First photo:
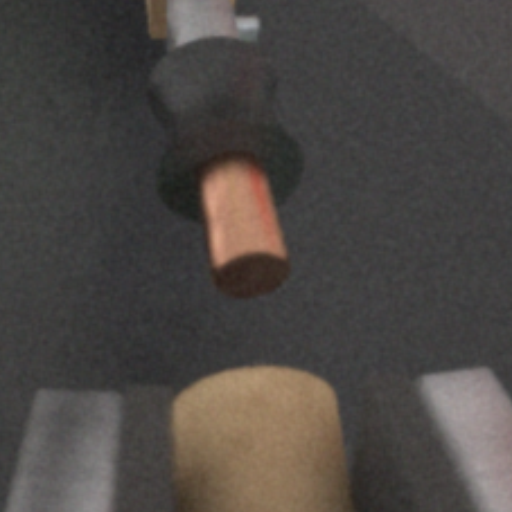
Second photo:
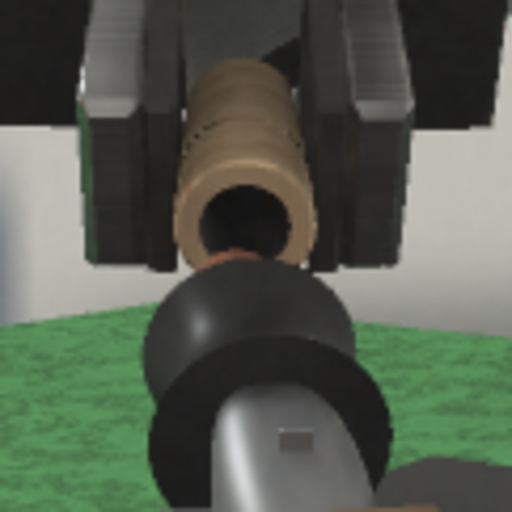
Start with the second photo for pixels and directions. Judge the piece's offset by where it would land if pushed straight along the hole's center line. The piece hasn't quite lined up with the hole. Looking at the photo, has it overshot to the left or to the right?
It has overshot to the left.
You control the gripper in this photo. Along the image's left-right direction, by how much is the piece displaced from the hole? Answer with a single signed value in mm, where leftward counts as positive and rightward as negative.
+0.8 mm
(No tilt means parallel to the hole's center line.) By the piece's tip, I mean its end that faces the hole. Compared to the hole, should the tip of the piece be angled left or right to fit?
Right.
